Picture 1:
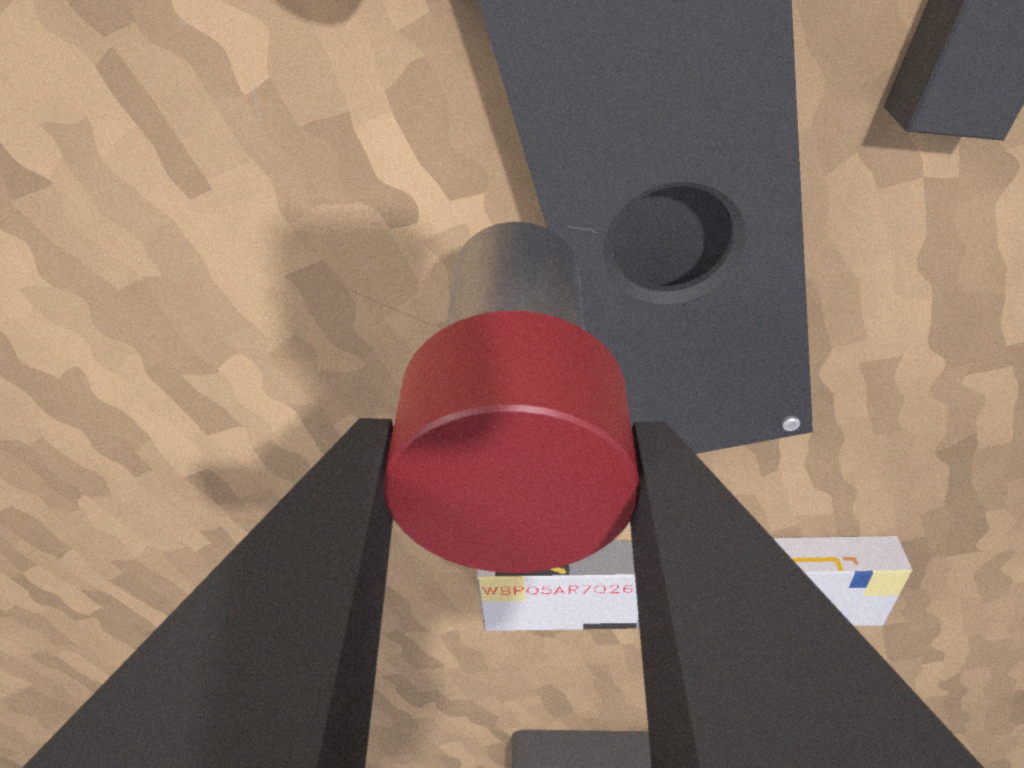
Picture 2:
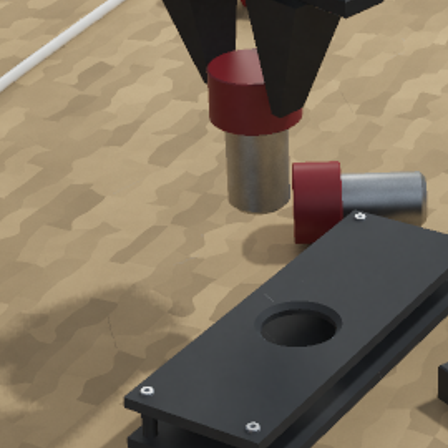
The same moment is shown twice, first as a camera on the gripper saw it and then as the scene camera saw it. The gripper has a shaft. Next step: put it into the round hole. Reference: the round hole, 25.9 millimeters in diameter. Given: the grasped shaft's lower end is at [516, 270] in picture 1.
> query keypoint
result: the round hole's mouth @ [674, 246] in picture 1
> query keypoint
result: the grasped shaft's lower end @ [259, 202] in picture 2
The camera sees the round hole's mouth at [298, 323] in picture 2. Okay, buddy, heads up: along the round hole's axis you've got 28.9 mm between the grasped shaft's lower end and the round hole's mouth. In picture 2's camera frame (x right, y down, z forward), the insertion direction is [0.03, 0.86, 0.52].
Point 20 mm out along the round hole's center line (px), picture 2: [296, 272]
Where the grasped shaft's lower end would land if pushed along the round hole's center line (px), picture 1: [517, 191]
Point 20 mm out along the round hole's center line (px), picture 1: [689, 301]
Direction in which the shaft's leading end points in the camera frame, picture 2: [0.04, 0.86, 0.51]
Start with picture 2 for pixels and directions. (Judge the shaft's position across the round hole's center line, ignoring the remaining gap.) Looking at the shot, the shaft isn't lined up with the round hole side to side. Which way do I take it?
Right
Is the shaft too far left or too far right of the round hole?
left
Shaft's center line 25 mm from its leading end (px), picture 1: [514, 364]
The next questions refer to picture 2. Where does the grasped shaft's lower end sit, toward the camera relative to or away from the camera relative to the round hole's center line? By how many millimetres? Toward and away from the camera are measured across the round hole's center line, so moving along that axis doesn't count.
34 mm away
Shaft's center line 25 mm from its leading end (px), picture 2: [256, 137]
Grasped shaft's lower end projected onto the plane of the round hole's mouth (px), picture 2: [262, 275]
